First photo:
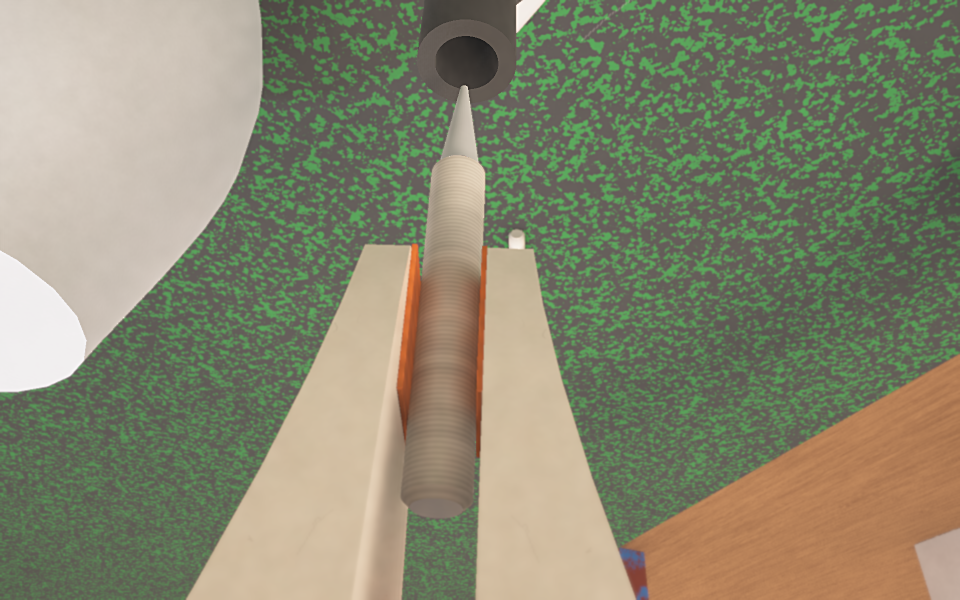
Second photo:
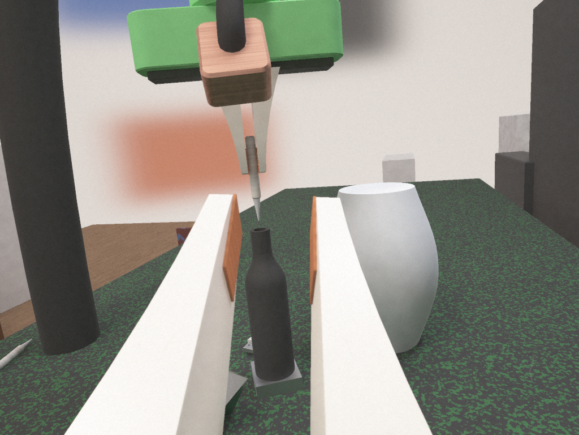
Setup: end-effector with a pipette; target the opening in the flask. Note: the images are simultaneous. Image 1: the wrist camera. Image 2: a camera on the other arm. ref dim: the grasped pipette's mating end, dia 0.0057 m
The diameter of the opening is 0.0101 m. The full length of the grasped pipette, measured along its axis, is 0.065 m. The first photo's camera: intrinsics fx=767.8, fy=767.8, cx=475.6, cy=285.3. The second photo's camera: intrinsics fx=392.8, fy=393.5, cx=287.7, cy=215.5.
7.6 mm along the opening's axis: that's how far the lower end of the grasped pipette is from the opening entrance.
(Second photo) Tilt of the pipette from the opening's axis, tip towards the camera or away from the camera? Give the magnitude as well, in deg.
0°
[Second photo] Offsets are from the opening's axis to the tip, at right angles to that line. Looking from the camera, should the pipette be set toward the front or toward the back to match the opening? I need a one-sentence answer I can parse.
It should be set toward the back.
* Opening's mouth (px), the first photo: [466, 63]
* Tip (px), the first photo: [464, 88]
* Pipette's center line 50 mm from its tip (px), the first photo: [445, 375]
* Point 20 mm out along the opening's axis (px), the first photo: [460, 150]
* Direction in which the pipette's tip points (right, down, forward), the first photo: [0.03, -0.79, 0.61]
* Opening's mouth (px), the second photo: [259, 229]
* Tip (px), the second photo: [258, 220]
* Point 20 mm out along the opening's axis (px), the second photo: [257, 204]
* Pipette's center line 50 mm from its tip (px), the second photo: [251, 156]
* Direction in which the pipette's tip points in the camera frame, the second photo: [0.09, 0.98, 0.20]
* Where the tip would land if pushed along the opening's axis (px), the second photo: [259, 229]
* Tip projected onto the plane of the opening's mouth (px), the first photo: [466, 57]
